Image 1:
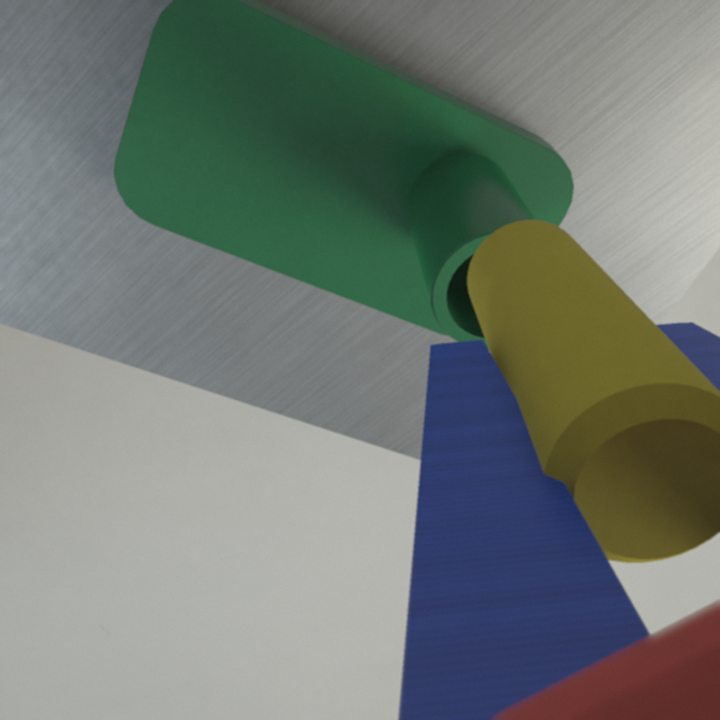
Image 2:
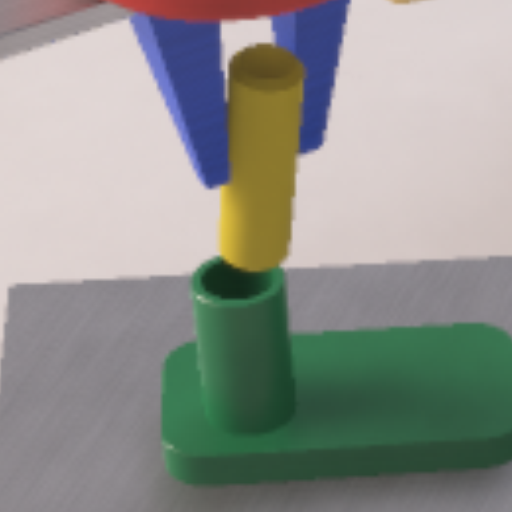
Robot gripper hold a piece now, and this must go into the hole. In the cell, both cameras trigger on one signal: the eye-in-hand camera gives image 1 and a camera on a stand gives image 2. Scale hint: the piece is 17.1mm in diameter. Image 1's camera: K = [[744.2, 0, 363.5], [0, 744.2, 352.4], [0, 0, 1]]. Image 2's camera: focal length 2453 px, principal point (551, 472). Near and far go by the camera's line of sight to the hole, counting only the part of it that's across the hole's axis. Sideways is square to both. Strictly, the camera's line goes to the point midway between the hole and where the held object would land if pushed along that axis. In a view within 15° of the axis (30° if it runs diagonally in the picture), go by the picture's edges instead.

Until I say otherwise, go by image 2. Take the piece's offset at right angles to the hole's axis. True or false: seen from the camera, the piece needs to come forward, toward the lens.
False
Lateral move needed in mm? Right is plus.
-4.3 mm
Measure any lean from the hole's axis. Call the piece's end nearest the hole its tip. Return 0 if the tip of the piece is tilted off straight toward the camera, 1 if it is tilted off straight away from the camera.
1
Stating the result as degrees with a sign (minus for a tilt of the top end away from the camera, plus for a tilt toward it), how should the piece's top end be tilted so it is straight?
-7°
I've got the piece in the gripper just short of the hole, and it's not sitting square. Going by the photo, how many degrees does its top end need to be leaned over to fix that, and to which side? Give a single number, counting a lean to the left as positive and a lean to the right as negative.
7°
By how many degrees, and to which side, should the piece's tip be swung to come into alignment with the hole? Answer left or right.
7 degrees, right
